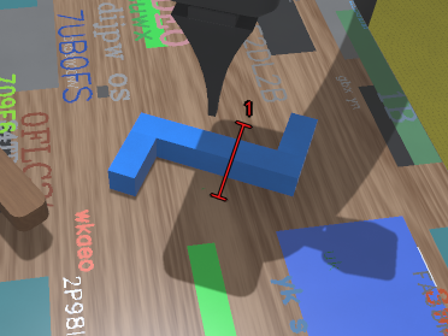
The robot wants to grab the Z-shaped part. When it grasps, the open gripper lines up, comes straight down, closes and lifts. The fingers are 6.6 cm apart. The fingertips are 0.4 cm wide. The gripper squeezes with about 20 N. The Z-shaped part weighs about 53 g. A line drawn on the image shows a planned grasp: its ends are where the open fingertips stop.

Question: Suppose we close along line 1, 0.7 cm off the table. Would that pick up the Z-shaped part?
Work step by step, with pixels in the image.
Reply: Open fingertips: [218, 197] and [243, 124]
Way in: clear.
The fingers overlap it by 1.0 cm from their tips.
Width at the pads: 1.7 cm
Once gripped, the pads press on it head-on.
Weight: about 53 g
Center of mass: [215, 153], 1.1 cm horizontally from the middle of where it's gripped
The pads can hold that.
Answer: Yes
